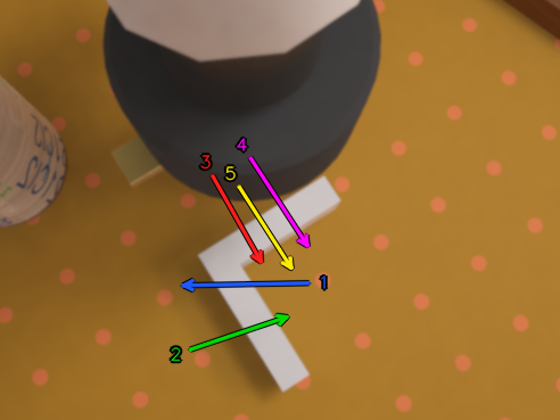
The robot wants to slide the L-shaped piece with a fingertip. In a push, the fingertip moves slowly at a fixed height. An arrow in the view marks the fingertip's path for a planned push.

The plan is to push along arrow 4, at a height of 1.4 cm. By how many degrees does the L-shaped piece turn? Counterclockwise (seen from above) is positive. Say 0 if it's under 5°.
-21
